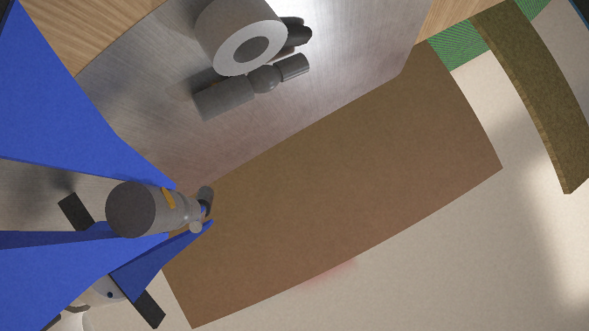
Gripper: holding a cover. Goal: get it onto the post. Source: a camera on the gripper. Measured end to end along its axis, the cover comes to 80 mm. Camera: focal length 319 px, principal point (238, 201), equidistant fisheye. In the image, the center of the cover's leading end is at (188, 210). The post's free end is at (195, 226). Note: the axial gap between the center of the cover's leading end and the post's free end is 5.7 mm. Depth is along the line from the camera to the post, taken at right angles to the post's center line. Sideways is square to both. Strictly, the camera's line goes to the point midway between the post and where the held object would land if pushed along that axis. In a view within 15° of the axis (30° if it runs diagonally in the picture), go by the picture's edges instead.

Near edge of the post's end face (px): (197, 221)
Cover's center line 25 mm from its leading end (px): (176, 210)
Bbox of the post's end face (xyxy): [189, 220, 202, 233]
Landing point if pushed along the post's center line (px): (189, 207)
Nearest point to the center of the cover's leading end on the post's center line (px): (194, 230)
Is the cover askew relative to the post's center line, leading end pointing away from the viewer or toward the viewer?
Away
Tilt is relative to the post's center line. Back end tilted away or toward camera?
toward
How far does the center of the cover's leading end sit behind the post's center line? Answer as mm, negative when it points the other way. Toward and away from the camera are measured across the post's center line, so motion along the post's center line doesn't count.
-10.1
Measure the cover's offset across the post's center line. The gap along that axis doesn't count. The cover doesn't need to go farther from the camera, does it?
Yes, it does.
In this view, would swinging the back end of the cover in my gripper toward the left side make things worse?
Yes
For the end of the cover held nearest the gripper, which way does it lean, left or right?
left
